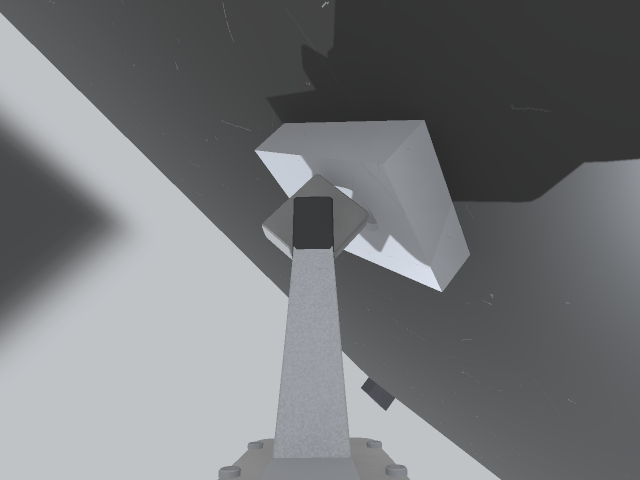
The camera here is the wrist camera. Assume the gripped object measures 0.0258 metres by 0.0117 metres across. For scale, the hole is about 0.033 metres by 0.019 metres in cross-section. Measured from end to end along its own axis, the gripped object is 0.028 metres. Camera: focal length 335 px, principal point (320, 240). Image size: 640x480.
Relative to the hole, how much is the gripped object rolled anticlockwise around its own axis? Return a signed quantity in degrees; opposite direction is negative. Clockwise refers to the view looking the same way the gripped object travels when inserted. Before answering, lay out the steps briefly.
Across its leading end, its midline runs from (316, 180) to (367, 219)
Matched to the hole, that would run from (321, 194) to (364, 205)
So it's rolled about 38° clockwise
So: -38

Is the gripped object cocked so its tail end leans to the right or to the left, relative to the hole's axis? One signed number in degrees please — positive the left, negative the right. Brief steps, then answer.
Leading end at (341, 199)
20 mm back along its center line: (304, 236)
If it were straight, that would be at (305, 237)
The difference has a component of 1.6 px to the left
At about 2.8 px/mm, that's 1.6 / 2.8 = 0.6 mm
Its tail end leans asin(0.6 / 20) = 2° that way, so its leading end points to the right
So: 2

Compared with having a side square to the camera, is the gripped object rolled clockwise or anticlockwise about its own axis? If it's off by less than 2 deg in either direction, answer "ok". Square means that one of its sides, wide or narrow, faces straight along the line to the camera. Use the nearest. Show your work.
Across its leading end, its midline runs from (316, 180) to (367, 219)
Square to the camera, that would run from (318, 175) to (364, 222)
So it's rolled about 18° anticlockwise
So: Anticlockwise

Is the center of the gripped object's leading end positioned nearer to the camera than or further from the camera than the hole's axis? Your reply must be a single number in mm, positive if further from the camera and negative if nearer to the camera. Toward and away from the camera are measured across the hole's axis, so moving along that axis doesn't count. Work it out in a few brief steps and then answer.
Leading end at (341, 199), hole at (340, 205)
Gap along the axis ≈ 2.4 mm
Pushed straight in, it lands at (345, 195)
Its miss has a component of 11.0 px nearer to the camera
Scale that way ≈ 1.0 px/mm
Offset = 11.0 / 1.0 = 11.0 mm
So: -11.0
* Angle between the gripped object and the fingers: 42 deg
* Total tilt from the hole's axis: 2 deg
